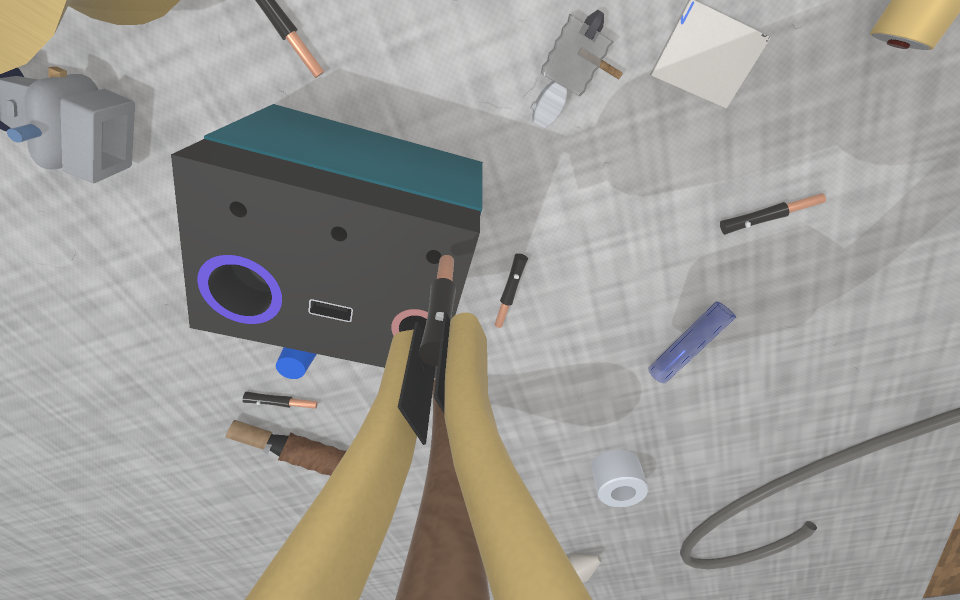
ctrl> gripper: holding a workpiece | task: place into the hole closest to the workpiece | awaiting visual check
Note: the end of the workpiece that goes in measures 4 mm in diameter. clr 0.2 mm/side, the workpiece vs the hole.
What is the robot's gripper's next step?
Shift the workpiece 3.7 mm left and 2.4 mm farther from the camera. Then guide it straight in.

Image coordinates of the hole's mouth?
(433, 257)

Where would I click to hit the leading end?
(446, 260)

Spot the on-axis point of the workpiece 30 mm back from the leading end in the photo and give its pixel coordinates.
(438, 327)

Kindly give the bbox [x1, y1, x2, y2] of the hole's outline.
[426, 250, 441, 263]

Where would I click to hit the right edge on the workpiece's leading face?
(454, 262)

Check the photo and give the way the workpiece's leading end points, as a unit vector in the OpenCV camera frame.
[0.00, -0.55, 0.84]

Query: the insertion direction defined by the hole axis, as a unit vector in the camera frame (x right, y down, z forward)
[0.01, -0.55, 0.84]

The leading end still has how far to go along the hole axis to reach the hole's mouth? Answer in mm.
5.2 mm

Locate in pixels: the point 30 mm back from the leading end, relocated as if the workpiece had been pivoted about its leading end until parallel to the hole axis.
(437, 327)

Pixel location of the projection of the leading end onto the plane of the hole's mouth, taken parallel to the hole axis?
(448, 252)
